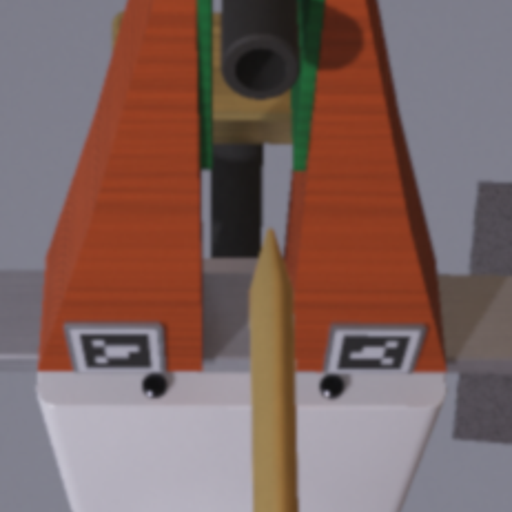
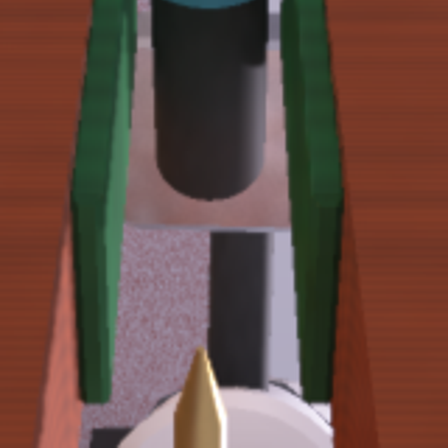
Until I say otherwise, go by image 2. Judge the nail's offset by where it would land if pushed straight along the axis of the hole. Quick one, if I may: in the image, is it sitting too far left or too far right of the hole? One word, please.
left
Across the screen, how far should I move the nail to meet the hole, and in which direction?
1 mm to the right
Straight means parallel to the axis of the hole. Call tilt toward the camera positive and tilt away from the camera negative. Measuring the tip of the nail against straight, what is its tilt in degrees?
-18.8°
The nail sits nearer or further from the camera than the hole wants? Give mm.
Nearer, 5 mm.
